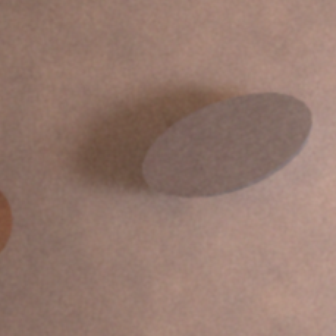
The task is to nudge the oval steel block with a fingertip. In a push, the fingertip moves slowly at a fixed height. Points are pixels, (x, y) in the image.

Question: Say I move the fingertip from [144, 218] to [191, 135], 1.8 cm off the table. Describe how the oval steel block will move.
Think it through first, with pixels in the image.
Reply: In the image, it goes mostly up.
The center of mass is at [230, 146].
The push's line passes left of the center of mass.
Pushing up, left of the center of mass, turns it clockwise.
Answer: It slides, and turns clockwise by about 25° (seen from above).
